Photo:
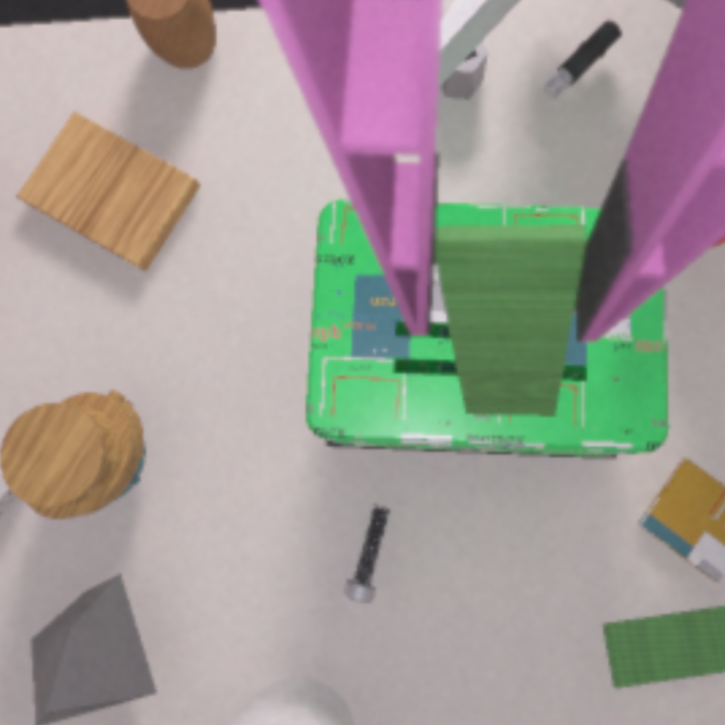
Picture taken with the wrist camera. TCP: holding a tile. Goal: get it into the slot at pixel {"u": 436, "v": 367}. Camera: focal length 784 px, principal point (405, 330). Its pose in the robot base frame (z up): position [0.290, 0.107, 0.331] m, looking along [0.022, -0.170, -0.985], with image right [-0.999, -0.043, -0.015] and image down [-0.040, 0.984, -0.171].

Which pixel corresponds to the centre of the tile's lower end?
(510, 411)

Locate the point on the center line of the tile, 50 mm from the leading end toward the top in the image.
(509, 344)

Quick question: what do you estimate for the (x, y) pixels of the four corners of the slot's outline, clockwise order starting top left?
(394, 358), (478, 361), (478, 376), (393, 373)

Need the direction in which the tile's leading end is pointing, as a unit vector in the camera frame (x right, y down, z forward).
[0.13, 0.38, 0.92]

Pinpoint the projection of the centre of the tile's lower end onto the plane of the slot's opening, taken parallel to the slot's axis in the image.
(500, 417)

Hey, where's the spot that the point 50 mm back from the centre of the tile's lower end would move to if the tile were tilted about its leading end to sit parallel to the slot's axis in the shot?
(537, 394)

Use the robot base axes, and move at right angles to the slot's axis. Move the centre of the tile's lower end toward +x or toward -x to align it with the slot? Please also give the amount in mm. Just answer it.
+x, 20 mm

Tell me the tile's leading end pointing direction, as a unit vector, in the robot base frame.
[-0.12, 0.21, -0.97]

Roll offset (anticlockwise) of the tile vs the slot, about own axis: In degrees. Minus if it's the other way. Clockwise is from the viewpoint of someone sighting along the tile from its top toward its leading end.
0

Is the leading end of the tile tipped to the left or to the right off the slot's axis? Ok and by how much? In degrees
Right, 6°

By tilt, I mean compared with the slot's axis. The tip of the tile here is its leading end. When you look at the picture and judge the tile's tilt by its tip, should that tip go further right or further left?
The tip should go further left.

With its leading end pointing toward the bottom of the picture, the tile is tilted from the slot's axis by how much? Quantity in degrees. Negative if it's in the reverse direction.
+13

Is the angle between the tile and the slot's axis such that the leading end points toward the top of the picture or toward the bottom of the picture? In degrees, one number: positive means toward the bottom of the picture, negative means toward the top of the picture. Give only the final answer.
+13

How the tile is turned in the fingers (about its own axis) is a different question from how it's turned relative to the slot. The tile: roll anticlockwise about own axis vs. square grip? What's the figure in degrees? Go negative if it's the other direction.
-1

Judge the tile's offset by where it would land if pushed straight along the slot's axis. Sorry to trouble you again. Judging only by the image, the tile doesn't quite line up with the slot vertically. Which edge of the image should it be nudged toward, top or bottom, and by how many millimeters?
Top, 15 mm

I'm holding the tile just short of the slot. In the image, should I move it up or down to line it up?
up

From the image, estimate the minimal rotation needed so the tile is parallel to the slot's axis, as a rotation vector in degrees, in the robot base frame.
[-12, -7, 0]

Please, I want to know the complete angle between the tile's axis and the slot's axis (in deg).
14°
